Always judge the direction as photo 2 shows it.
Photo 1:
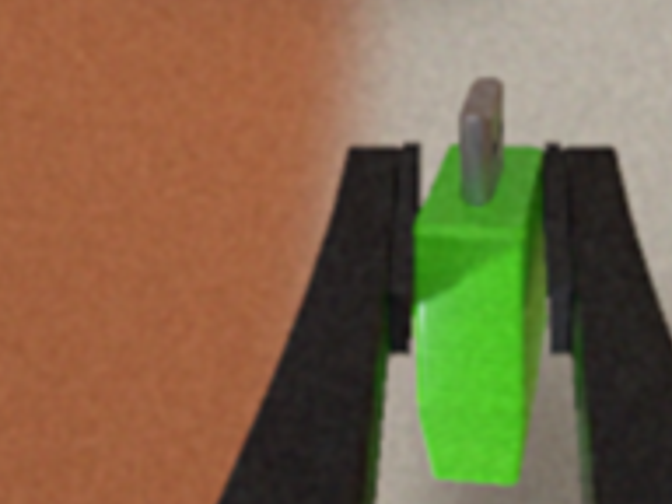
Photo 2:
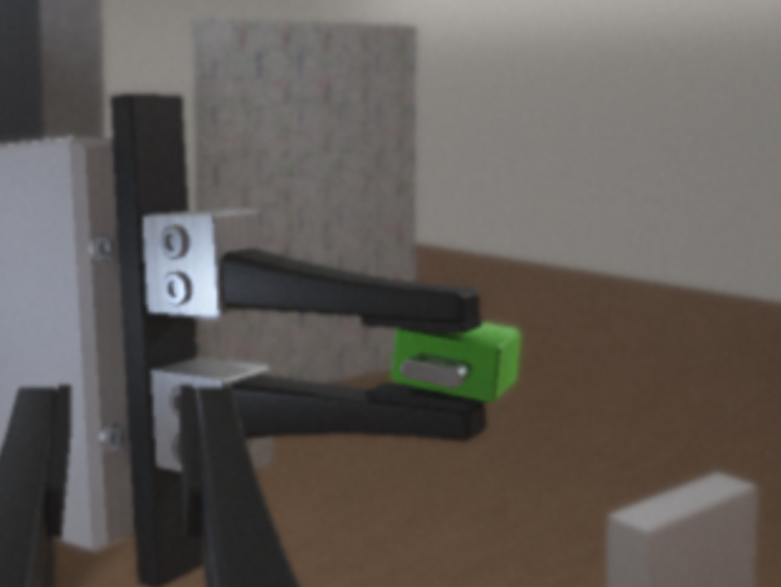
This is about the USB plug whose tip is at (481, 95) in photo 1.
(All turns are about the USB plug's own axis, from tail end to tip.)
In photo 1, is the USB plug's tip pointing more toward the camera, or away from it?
toward
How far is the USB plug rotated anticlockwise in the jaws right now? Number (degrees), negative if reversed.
-8.7
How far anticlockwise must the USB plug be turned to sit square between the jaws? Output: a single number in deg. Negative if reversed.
8.7
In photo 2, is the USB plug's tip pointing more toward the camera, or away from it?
toward
